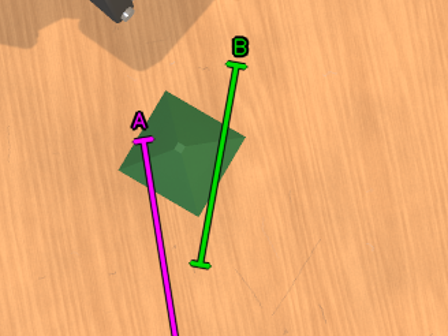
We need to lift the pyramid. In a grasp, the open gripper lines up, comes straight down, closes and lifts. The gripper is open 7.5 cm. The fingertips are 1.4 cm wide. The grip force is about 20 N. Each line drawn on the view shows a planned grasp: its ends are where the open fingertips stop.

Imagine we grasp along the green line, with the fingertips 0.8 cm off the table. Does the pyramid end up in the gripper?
No
